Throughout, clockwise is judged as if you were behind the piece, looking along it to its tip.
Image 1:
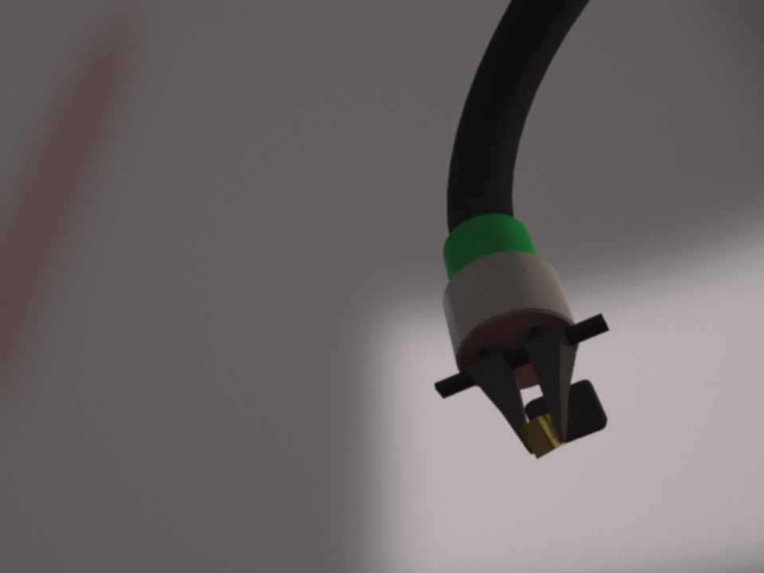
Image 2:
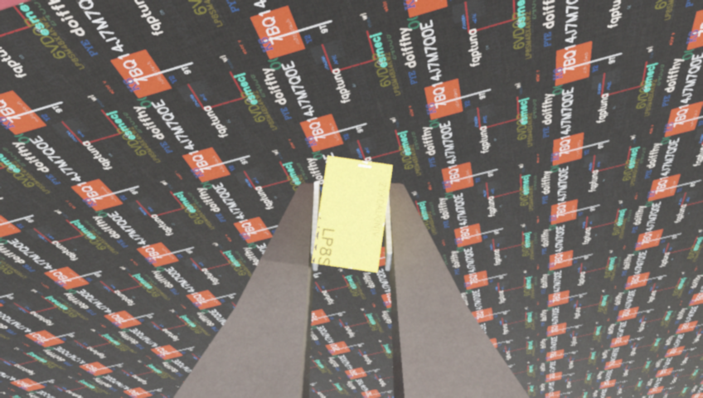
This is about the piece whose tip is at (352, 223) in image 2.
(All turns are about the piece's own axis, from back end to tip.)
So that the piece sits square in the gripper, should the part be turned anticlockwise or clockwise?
anticlockwise

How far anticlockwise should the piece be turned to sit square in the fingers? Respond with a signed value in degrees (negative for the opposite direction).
8
